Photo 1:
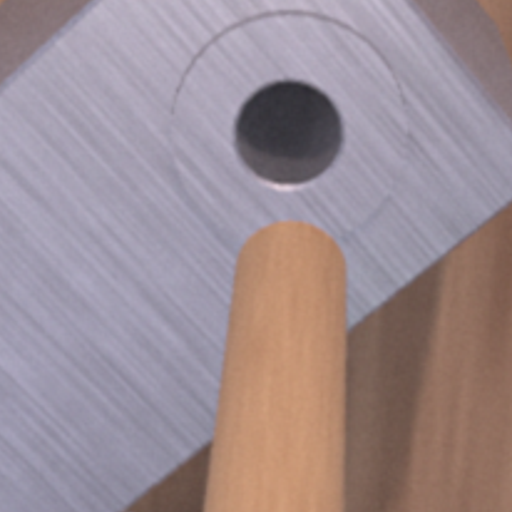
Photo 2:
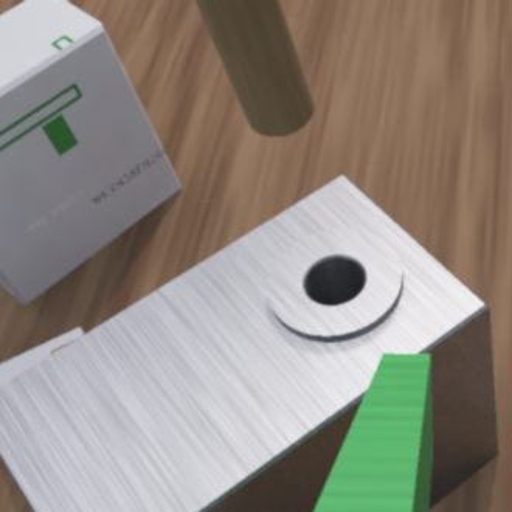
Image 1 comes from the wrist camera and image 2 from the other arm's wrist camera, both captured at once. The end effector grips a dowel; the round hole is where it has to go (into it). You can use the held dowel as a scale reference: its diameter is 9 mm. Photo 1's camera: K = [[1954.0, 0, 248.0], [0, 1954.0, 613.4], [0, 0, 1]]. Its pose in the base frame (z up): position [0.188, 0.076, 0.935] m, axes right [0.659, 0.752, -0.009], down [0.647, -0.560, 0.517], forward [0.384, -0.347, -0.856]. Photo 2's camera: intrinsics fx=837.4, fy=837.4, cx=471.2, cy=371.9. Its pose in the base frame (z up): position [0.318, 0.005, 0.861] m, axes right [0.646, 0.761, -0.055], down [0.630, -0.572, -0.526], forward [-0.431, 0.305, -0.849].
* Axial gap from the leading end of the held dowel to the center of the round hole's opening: 34 mm
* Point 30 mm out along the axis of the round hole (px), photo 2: (292, 143)
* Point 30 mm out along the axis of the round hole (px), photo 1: (292, 247)
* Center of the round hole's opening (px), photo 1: (289, 135)
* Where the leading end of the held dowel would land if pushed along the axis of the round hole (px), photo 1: (288, 135)
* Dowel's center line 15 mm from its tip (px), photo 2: (246, 22)
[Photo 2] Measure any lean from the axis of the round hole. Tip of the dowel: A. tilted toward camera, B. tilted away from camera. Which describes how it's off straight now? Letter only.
B
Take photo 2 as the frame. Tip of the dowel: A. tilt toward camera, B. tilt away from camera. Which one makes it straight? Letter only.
A
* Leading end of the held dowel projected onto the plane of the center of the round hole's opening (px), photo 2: (334, 279)
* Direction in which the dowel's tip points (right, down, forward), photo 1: [0.05, -0.55, 0.83]
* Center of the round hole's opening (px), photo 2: (334, 279)
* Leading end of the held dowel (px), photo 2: (283, 118)
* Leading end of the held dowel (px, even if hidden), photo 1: (291, 267)
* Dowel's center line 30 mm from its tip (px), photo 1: (278, 447)
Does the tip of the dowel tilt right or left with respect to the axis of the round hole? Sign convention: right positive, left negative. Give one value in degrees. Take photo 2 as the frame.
3
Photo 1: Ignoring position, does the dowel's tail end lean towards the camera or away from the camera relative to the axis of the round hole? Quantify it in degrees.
Away, 2 degrees
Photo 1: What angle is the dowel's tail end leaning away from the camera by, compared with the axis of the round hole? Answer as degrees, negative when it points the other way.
2
